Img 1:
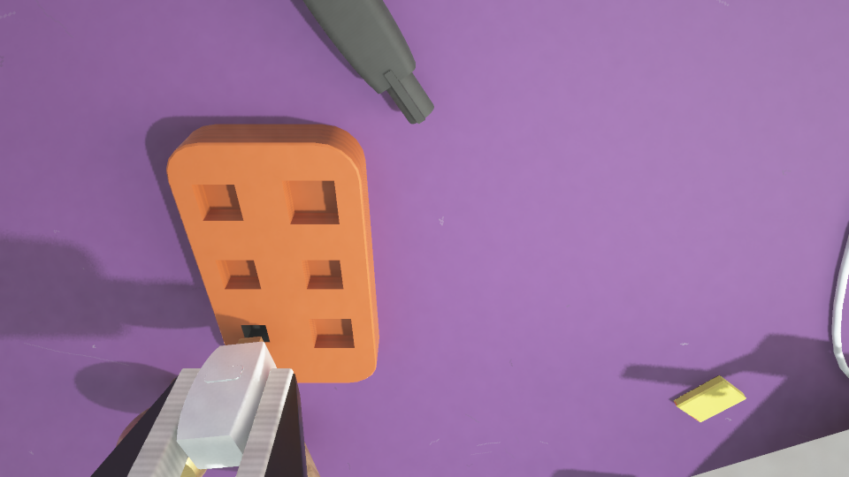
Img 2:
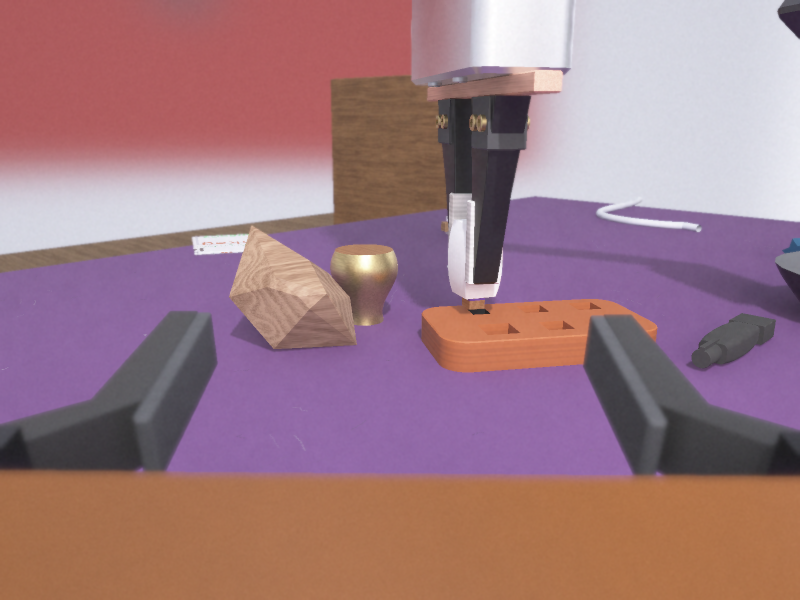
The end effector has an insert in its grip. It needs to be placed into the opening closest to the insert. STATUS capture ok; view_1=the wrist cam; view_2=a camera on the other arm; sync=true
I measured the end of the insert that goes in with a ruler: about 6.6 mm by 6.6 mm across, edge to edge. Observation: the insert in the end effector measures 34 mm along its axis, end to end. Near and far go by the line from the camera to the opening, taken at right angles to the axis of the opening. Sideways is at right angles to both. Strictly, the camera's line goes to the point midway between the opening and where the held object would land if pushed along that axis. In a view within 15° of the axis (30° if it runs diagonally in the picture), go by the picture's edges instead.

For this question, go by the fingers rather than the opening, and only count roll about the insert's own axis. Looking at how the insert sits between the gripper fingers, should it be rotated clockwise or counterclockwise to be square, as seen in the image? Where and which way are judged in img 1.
Clockwise
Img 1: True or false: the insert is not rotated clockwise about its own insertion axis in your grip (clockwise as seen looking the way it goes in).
True
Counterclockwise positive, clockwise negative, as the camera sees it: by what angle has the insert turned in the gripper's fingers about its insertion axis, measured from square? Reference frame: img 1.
8°
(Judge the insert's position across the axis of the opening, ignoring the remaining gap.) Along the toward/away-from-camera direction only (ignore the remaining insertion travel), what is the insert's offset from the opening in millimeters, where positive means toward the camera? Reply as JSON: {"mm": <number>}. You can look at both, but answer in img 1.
{"mm": -2.3}
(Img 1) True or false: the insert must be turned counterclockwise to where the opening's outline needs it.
False
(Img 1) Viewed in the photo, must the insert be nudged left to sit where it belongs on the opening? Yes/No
Yes
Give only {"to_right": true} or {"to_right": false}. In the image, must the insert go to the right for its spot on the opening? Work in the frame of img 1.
{"to_right": false}
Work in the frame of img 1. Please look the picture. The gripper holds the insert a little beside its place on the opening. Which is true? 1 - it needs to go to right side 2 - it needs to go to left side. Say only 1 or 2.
2
